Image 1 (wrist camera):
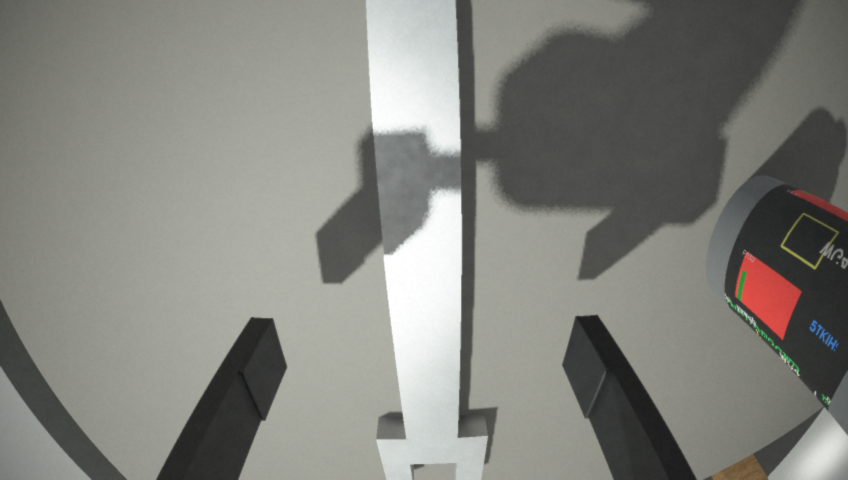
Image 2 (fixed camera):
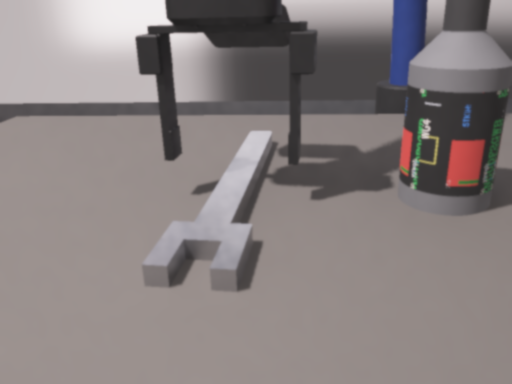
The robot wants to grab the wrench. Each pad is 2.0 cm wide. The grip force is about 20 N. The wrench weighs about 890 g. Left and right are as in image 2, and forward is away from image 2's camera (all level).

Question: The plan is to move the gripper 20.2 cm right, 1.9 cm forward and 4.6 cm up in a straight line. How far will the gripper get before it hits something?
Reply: About 8.2 cm
